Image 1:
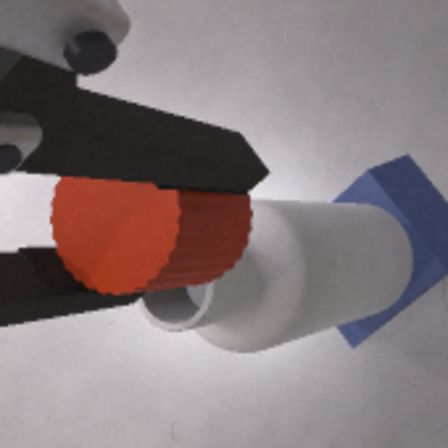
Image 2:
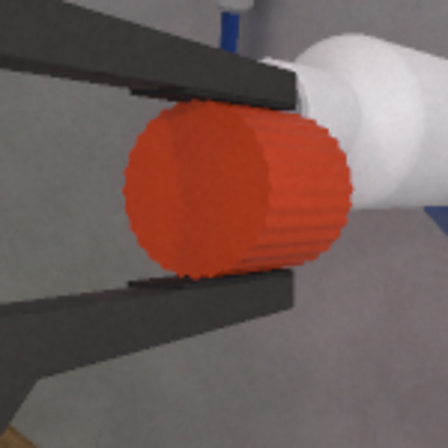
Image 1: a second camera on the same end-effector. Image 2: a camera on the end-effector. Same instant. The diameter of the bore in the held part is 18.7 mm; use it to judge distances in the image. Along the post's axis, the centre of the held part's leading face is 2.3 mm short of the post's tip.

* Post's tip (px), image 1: (172, 285)
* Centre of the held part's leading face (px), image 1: (193, 217)
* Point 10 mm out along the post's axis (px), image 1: (135, 290)
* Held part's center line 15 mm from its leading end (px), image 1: (134, 216)
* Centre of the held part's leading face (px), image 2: (285, 190)
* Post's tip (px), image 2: (265, 112)
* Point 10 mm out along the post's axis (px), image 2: (221, 106)
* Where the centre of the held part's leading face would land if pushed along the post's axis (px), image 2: (294, 190)
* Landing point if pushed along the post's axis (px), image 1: (201, 217)
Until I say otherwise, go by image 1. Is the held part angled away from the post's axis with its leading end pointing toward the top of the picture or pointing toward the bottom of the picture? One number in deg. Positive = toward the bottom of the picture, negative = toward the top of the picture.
+0.7
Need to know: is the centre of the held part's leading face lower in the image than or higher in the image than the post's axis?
Higher
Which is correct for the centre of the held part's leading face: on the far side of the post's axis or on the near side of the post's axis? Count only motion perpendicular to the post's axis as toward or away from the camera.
Near side
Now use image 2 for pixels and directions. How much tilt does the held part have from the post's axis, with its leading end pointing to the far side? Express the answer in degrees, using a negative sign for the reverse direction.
+1.4
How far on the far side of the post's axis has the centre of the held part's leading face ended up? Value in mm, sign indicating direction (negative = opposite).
-6
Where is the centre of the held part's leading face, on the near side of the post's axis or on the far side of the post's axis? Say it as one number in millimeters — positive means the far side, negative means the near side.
-6
